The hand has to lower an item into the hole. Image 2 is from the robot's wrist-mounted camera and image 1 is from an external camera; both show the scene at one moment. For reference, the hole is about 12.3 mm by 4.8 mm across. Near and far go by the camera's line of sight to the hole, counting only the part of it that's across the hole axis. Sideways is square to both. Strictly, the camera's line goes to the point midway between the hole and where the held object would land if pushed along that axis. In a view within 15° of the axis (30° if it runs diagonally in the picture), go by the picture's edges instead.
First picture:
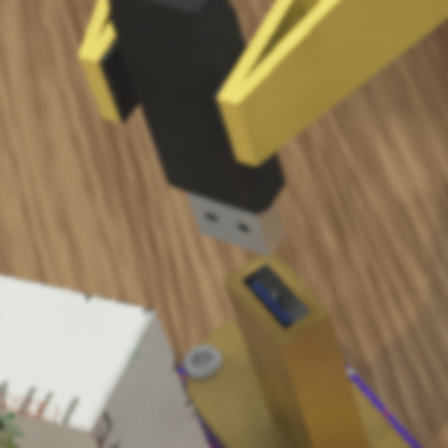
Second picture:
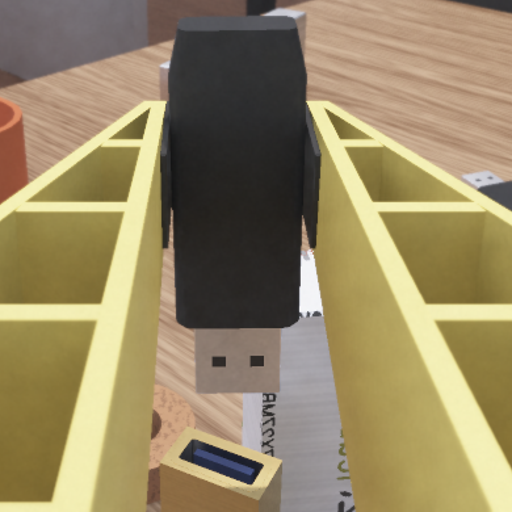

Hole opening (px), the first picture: (275, 296)
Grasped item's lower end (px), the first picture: (243, 234)
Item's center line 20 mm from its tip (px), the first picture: (215, 147)
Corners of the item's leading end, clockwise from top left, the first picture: (215, 210), (286, 234), (271, 258), (199, 234)
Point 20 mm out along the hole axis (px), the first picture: (249, 213)
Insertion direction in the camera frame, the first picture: [0.08, 0.71, 0.70]
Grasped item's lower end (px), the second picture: (237, 384)
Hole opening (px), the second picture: (221, 461)
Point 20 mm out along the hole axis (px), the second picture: (222, 352)
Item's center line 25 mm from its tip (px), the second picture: (237, 231)
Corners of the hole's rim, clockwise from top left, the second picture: (192, 438), (264, 464), (251, 486), (177, 458)
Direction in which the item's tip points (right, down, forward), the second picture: [0.01, 0.92, 0.40]
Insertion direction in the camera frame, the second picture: [0.00, 0.91, 0.41]
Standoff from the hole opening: 14.3 mm
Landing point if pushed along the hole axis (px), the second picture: (235, 460)
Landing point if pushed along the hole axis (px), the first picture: (262, 292)
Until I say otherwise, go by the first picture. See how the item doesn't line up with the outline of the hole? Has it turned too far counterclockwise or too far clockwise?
counterclockwise
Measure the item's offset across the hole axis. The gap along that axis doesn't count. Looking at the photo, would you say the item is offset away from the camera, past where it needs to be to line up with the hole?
Yes
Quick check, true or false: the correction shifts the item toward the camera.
True
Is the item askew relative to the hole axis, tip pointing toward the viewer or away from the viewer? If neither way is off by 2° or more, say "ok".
ok
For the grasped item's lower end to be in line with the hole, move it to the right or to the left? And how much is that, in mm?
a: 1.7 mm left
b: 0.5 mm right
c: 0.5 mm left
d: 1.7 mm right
d
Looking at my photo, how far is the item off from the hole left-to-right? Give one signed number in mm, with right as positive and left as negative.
-1.7 mm
